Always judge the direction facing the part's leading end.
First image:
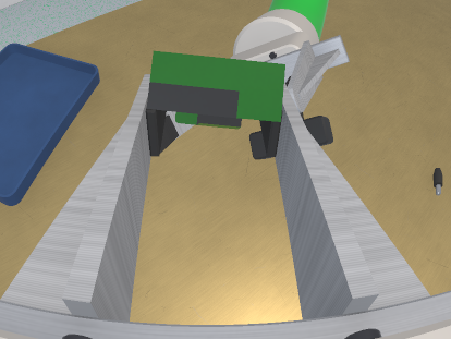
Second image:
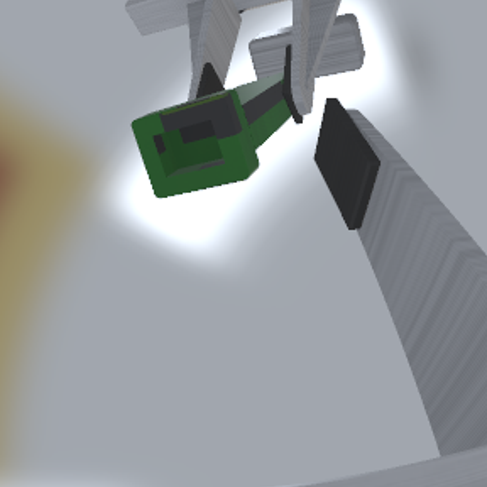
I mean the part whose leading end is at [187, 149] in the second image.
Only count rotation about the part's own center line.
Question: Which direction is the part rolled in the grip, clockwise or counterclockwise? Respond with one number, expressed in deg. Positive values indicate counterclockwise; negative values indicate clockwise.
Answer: 5
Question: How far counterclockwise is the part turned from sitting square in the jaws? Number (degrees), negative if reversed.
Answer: 5
